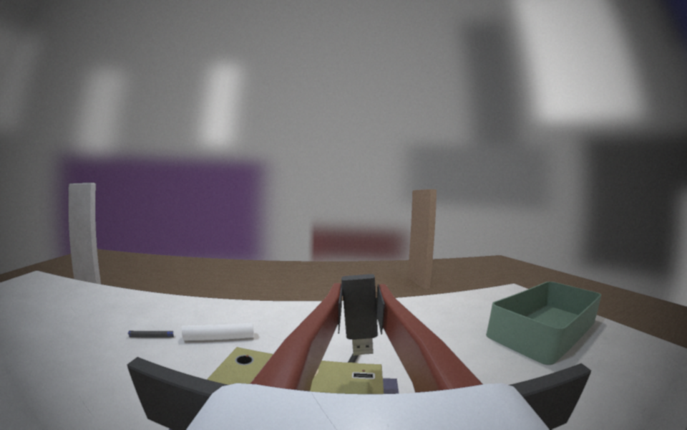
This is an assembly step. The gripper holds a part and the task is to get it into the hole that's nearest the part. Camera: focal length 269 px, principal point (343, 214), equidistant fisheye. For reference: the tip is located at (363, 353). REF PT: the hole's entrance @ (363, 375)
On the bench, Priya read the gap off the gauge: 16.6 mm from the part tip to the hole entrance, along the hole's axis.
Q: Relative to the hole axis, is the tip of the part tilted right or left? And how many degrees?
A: right, 7°
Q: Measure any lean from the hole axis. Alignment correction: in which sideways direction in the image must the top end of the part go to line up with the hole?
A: Right
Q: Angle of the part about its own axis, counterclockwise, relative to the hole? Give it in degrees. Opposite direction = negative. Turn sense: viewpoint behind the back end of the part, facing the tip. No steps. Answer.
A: 3
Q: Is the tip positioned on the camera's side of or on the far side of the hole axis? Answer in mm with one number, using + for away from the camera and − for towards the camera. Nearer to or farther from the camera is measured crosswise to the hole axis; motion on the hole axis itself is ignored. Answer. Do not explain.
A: 1.0
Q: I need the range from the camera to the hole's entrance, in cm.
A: 17.5 cm
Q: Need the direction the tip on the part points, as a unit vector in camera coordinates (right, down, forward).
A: [0.08, 1.00, 0.00]
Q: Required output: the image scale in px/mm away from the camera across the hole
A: 0.9
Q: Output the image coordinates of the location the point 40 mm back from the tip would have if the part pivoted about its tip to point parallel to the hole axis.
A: (367, 291)
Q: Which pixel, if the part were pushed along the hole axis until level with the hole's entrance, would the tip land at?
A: (361, 374)
